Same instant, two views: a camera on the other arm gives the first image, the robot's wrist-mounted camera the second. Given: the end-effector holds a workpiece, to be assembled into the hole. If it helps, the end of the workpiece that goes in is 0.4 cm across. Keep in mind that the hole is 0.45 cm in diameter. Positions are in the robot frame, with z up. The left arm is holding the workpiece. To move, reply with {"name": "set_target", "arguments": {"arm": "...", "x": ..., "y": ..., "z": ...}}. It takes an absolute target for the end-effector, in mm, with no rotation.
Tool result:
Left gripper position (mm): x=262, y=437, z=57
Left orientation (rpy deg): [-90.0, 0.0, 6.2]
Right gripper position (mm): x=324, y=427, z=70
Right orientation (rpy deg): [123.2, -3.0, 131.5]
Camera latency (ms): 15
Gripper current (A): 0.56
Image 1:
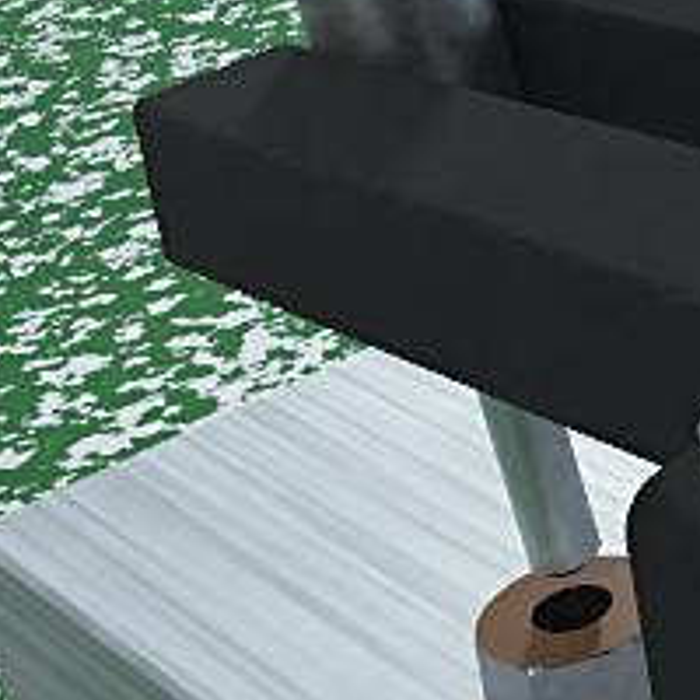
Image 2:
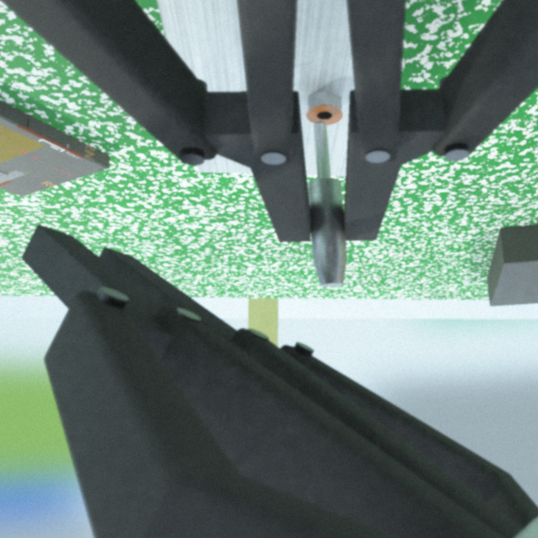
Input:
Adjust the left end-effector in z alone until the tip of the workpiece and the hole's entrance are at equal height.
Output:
{"name": "set_target", "arguments": {"arm": "left", "x": 262, "y": 437, "z": 55}}
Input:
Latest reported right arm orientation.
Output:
[123.2, -3.0, 131.5]
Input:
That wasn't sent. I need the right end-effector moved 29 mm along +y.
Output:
{"name": "set_target", "arguments": {"arm": "right", "x": 324, "y": 456, "z": 70}}
